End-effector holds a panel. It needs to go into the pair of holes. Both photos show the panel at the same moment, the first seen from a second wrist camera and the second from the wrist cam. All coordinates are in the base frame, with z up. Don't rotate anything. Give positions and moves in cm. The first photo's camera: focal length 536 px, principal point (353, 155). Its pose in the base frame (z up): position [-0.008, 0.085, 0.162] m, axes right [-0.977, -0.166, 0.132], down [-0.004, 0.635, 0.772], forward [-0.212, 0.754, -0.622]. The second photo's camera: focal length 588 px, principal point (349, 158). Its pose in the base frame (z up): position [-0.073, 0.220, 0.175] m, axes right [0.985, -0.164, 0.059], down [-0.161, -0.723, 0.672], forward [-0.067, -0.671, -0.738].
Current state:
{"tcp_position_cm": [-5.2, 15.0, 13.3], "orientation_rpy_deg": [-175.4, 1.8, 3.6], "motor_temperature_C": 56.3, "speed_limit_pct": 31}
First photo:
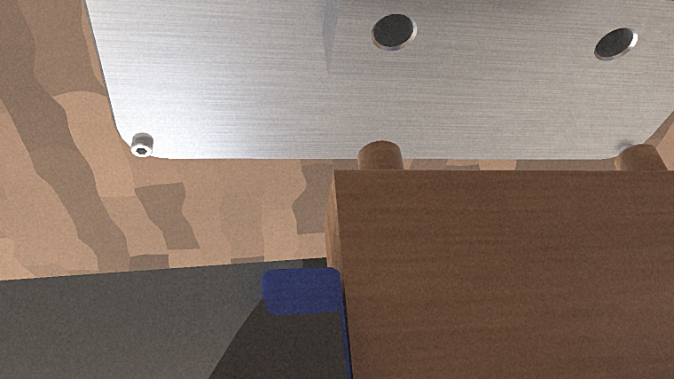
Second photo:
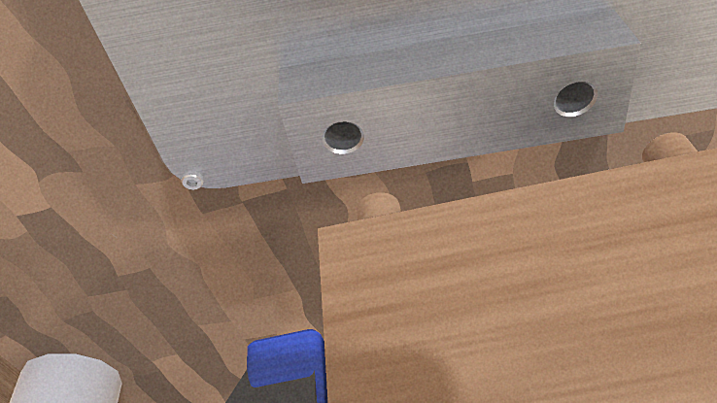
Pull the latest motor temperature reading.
56.3 C
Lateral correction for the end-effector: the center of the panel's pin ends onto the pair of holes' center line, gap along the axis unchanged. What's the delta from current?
[-0.5, -0.6, 0.0]
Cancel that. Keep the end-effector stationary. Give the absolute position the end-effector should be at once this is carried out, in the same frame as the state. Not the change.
[-5.2, 15.0, 13.3]
